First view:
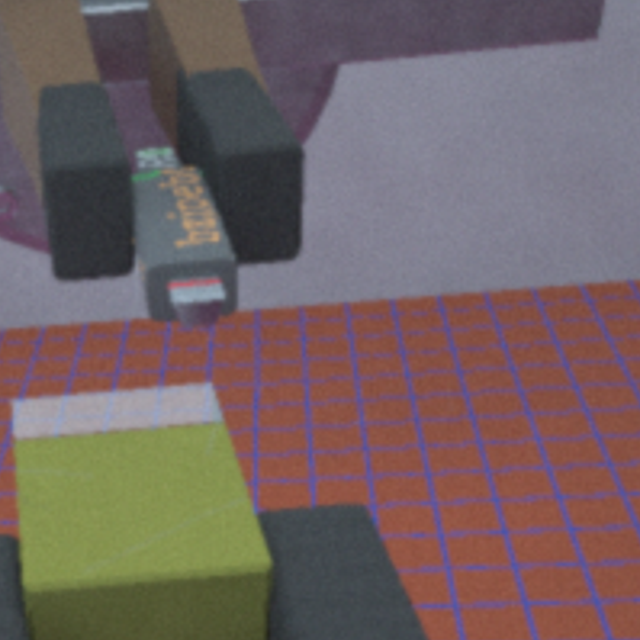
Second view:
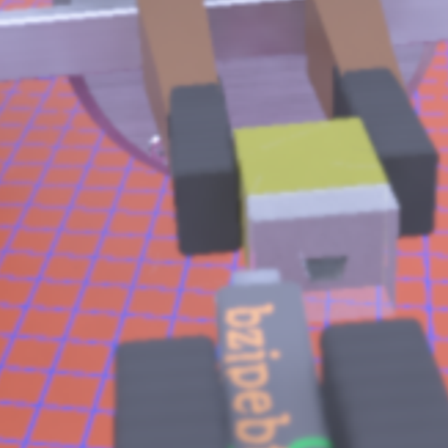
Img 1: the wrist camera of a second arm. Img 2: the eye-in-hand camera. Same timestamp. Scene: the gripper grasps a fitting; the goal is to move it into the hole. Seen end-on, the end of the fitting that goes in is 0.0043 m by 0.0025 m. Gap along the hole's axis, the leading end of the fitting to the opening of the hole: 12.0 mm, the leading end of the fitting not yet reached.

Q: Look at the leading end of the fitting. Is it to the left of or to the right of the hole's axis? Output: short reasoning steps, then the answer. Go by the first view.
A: Tip at [199, 313], hole at [115, 465]
Gap along the axis ≈ 12.0 mm
Pushed straight in, it lands at [222, 380]
Its miss has a component of 125.7 px right
Scale that way ≈ 13.06 px/mm
Offset = 125.7 / 13.06 = 9.6 mm
So: Right

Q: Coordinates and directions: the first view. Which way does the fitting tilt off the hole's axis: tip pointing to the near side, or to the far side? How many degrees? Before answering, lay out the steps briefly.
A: Tip at [199, 313]
30 mm back along its center line: [164, 192]
If it were straight, that would be at [156, 190]
The difference has a component of 4.0 px to the far side
At about 9.34 px/mm, that's 4.0 / 9.34 = 0.4 mm
Its back end leans asin(0.4 / 30) = 1° that way, so its tip points to the near side
So: 1° to the near side

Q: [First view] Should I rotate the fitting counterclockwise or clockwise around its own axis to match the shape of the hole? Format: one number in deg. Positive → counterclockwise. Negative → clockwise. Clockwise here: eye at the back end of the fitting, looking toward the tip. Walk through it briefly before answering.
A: Across its tip, its midline runs from [173, 316] to [224, 311]
Matched to the hole, that would run from [173, 315] to [224, 311]
So it's rolled about 1° clockwise
So: 1

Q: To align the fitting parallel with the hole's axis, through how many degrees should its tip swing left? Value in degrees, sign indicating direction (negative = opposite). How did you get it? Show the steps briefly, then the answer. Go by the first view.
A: Tip at [199, 313]
30 mm back along its center line: [164, 192]
If it were straight, that would be at [156, 190]
The difference has a component of 7.4 px right
At about 9.92 px/mm, that's 7.4 / 9.92 = 0.7 mm
Its back end leans asin(0.7 / 30) = 1° that way, so its tip points left
So: -1

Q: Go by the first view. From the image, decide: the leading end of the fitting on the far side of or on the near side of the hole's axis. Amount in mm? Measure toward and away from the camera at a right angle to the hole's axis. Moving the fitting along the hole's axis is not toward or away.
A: 4.9 mm to the near side

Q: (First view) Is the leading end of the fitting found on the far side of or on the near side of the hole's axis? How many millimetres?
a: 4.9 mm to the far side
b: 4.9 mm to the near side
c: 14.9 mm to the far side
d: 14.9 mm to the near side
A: b
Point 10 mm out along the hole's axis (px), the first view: [103, 405]
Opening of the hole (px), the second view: [325, 269]
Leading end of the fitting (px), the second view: [254, 280]
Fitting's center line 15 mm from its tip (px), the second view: [267, 374]
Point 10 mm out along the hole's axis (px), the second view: [340, 320]
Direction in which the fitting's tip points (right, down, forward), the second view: [0.01, -0.56, 0.83]
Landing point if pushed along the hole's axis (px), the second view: [243, 221]

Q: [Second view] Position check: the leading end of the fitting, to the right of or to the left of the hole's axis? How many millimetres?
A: 7.1 mm left

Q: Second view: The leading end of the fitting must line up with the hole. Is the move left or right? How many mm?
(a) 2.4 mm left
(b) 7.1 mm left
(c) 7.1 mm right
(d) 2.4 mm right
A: c
